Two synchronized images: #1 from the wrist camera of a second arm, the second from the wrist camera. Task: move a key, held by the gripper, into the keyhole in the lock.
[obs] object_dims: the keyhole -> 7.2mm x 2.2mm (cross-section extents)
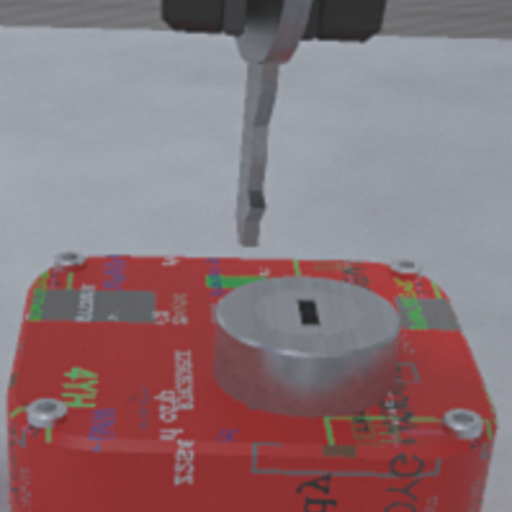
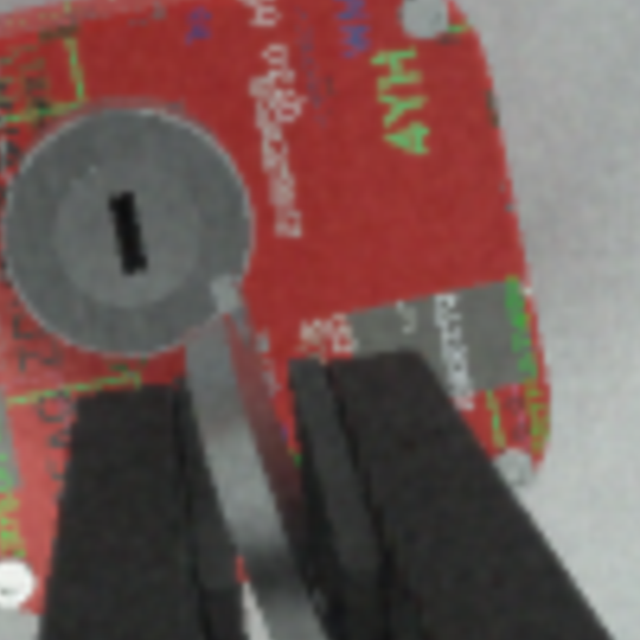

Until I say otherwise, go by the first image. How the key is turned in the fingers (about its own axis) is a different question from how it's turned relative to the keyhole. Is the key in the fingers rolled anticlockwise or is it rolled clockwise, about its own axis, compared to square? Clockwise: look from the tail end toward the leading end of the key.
anticlockwise
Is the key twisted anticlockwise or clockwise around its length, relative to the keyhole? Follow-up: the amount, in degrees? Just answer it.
anticlockwise, 10 degrees
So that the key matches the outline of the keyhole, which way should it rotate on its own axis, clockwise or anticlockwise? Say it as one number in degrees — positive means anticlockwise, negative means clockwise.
-10
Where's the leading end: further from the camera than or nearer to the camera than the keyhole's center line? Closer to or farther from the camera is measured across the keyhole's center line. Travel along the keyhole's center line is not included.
further
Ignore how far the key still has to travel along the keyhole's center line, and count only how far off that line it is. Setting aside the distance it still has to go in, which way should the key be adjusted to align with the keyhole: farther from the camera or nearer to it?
Nearer
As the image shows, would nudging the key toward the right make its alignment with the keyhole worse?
No
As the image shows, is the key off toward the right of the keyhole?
No
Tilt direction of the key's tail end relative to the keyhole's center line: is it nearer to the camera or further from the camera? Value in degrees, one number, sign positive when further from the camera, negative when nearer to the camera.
13
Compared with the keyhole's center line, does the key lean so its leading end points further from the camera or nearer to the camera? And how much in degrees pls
nearer, 13 degrees
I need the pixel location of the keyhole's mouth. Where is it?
(308, 312)
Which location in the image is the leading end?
(248, 245)
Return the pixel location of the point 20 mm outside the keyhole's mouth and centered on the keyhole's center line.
(325, 148)
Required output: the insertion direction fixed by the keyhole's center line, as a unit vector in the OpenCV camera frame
[-0.01, 0.83, 0.56]
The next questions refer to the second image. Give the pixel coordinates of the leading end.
(227, 284)
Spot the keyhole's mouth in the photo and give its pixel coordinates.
(128, 233)
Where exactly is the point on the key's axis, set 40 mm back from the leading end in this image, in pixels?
(290, 584)
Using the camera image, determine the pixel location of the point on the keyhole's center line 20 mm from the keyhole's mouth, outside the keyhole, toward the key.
(134, 290)
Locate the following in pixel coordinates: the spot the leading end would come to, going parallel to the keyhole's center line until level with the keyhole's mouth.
(221, 266)
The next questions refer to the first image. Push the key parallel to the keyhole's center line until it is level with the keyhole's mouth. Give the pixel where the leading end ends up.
(244, 295)
